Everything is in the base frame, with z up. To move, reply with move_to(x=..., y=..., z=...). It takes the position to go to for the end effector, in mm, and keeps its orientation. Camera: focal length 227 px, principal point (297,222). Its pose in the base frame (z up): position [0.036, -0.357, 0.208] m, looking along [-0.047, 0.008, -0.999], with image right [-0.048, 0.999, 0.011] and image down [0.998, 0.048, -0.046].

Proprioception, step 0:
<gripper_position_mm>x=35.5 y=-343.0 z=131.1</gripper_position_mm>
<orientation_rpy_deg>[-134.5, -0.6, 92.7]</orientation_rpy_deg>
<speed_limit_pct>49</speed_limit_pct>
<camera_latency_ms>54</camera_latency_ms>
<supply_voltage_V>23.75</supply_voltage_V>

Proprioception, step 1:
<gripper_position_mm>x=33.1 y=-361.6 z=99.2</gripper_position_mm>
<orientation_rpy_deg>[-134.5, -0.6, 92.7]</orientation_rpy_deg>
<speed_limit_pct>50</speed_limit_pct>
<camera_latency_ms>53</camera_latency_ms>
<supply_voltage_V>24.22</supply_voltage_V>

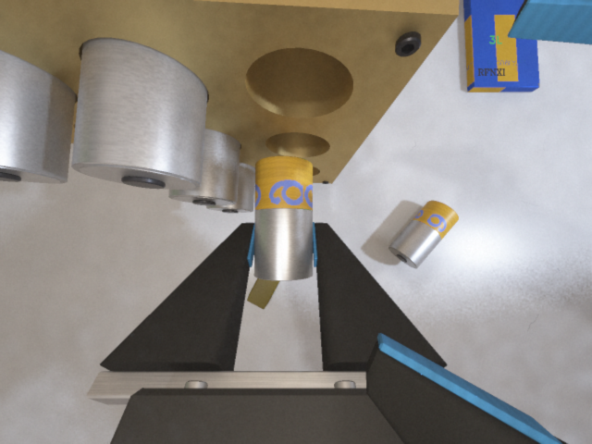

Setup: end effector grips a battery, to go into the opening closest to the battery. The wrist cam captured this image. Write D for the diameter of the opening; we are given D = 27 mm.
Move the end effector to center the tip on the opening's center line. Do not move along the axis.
move_to(x=33.1, y=-355.8, z=108.1)
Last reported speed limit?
50%
